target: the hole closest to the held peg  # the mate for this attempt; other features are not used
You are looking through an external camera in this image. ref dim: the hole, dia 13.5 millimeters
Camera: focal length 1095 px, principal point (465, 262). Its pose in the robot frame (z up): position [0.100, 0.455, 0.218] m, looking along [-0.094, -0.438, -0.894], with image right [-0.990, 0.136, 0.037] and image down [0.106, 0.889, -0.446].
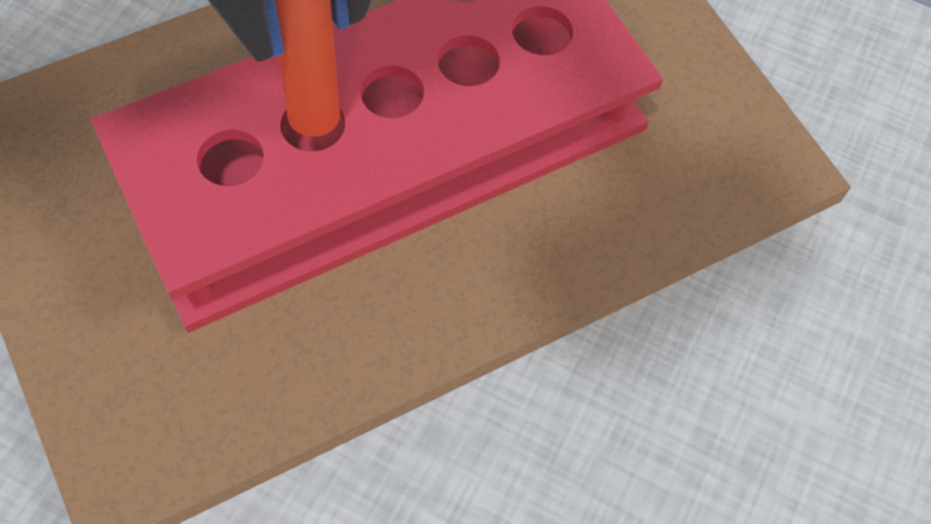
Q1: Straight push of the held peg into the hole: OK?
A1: Yes. It's lined up and straight, so push it straight in.
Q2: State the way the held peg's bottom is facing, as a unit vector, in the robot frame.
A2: [0.02, 0.01, -1.00]
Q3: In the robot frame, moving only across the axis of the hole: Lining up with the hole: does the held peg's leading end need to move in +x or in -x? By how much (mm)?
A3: 0.5 mm +x
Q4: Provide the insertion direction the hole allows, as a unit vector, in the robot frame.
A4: [0.00, 0.00, -1.00]
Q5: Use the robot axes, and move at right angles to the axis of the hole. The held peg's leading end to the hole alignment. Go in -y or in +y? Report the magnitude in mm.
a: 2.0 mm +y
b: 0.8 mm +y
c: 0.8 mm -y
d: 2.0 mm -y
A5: b
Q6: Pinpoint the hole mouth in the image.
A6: (312, 123)
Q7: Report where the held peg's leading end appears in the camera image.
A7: (313, 114)
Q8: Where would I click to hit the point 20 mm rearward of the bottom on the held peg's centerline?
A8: (306, 54)
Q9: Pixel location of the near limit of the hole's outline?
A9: (317, 151)
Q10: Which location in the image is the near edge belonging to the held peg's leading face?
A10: (317, 136)
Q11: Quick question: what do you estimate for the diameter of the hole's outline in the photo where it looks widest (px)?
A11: 65
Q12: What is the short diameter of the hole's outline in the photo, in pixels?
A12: 54
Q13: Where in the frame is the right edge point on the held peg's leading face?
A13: (339, 111)
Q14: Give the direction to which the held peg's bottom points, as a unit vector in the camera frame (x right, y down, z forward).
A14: [-0.05, 0.45, 0.89]
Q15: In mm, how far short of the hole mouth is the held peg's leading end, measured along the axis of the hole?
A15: 2.1 mm
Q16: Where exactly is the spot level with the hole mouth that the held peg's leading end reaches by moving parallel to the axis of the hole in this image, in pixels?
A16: (314, 120)
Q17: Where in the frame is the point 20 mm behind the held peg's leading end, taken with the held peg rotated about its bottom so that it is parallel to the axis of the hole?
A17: (304, 54)
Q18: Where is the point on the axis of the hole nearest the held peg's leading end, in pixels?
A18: (311, 118)
